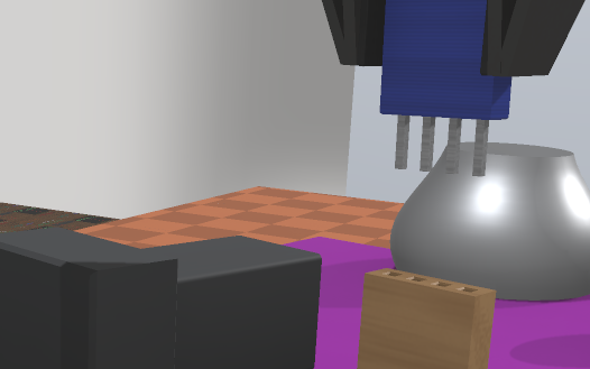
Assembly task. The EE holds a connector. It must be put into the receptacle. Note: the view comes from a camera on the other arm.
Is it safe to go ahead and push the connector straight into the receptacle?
Yes. It's lined up and straight, so push it straight in.
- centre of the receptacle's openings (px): (428, 281)
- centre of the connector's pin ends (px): (438, 172)
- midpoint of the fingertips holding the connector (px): (441, 69)
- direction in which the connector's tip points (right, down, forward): [-0.02, 0.97, 0.23]
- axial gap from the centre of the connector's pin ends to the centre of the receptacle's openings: 19.2 mm
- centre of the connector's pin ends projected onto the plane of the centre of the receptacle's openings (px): (428, 281)
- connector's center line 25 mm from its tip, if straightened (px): (453, 20)
